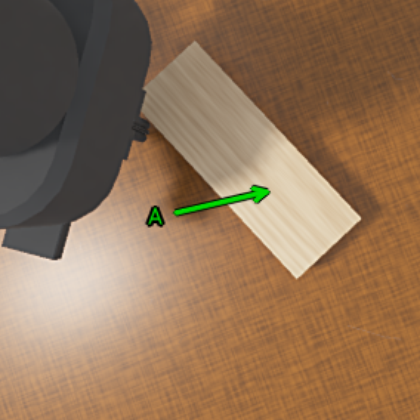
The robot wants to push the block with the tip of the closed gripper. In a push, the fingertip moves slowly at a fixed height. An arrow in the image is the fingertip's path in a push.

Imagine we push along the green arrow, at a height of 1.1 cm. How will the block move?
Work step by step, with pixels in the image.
The push goes from (176, 212) to (266, 191).
In the image, it goes mostly right.
The center of mass is at (249, 161).
The push's line passes below the center of mass.
Pushing right, below the center of mass, turns it counterclockwise.
Answer: It slides, and turns counterclockwise by about 25° (seen from above).
